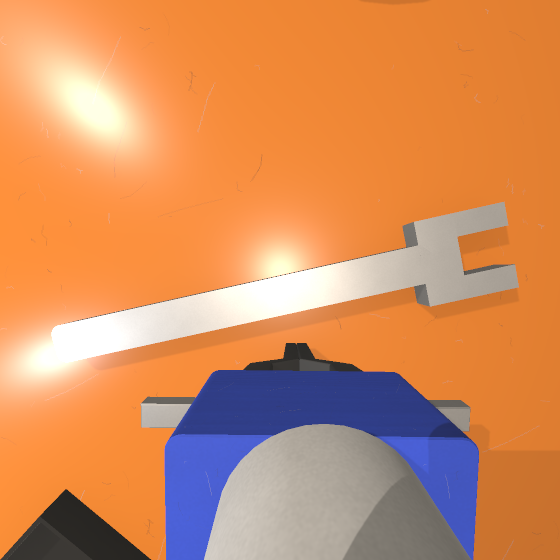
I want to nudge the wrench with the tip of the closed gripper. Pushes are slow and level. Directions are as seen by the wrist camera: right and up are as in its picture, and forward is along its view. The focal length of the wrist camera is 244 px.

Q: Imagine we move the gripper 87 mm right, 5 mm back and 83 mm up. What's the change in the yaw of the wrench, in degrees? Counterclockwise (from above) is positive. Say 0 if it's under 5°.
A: 16

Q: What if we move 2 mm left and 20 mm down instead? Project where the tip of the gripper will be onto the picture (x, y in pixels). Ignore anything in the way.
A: [293, 394]

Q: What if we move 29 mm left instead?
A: [249, 361]

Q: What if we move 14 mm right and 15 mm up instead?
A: [319, 337]

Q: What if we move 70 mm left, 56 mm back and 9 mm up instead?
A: [125, 385]

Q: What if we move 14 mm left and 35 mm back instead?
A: [272, 386]
